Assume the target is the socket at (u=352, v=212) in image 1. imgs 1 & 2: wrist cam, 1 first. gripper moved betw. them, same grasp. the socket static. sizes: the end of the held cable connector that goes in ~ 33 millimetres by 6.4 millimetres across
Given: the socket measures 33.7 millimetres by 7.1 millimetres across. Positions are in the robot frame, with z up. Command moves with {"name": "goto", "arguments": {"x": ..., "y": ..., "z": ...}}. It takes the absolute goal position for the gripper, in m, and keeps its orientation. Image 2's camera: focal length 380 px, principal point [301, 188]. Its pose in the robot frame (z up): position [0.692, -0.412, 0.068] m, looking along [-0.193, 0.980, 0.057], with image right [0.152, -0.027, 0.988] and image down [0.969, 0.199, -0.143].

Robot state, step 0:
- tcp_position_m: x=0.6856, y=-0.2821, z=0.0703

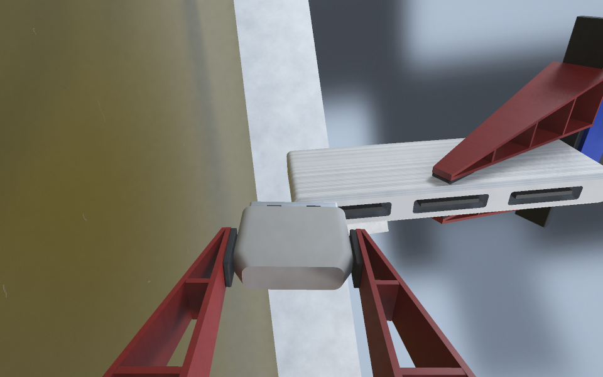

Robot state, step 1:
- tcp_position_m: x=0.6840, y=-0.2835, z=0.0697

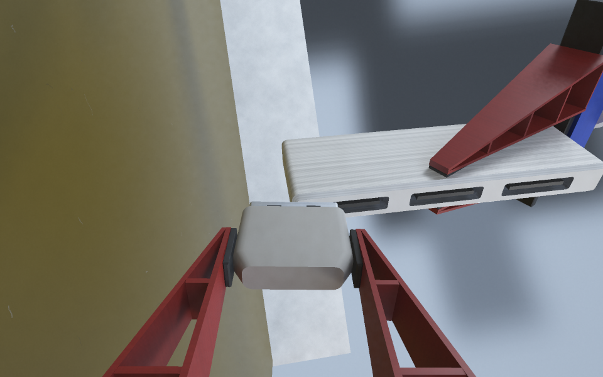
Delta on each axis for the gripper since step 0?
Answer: x=-0.0016, y=-0.0014, z=-0.0006
